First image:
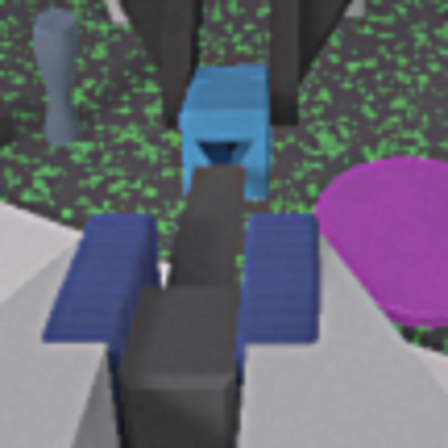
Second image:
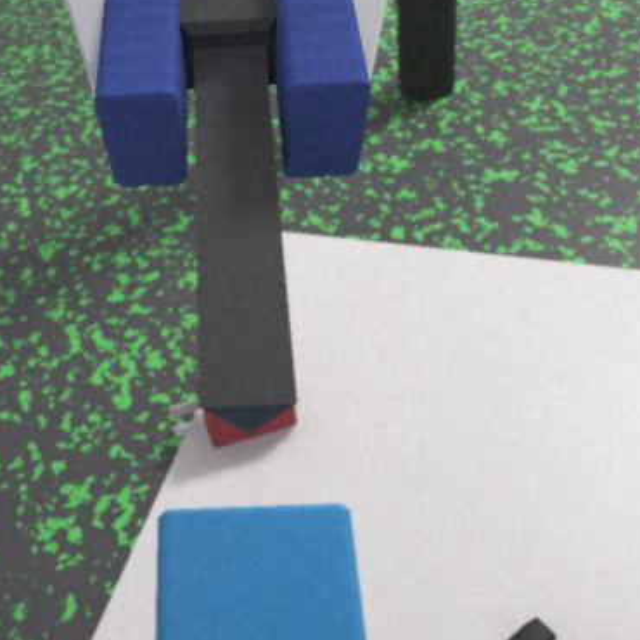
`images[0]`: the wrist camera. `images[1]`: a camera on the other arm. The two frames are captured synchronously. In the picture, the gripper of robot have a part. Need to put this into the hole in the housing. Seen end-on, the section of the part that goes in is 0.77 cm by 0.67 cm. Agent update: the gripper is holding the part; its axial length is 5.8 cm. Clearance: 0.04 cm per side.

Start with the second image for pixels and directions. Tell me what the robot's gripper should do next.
It's lined up and straight, so slide it straight in.
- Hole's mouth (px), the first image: (225, 156)
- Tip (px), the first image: (221, 179)
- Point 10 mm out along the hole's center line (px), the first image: (220, 183)
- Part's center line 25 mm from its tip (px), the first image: (207, 260)
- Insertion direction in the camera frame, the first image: [0.02, -0.25, 0.97]
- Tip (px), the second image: (248, 415)
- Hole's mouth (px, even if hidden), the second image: (254, 530)
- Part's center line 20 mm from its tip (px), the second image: (237, 210)
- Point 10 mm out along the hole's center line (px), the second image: (247, 399)
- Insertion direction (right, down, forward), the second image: [0.02, 0.80, -0.60]
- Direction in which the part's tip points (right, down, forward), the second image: [0.02, 0.81, -0.59]
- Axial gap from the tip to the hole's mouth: 9 mm
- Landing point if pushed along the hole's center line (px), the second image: (254, 530)
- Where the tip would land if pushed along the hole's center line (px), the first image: (225, 156)
